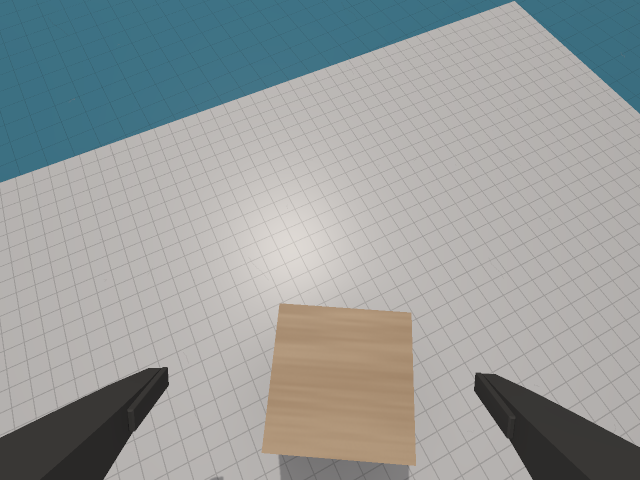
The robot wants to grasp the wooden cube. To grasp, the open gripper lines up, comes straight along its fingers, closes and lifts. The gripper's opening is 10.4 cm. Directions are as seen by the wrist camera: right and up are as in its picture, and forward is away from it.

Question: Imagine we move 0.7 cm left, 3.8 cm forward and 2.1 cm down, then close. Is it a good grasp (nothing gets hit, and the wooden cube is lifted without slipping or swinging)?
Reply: Yes

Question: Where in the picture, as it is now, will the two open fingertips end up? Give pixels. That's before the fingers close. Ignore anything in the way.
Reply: [187, 392] and [423, 396]
